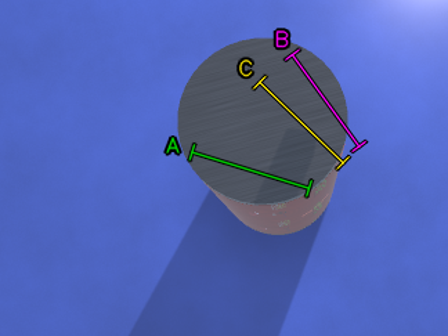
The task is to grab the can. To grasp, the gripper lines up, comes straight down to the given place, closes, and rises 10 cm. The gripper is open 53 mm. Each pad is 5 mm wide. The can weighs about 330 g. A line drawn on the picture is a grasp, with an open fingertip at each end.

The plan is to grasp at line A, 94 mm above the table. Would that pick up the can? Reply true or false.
false
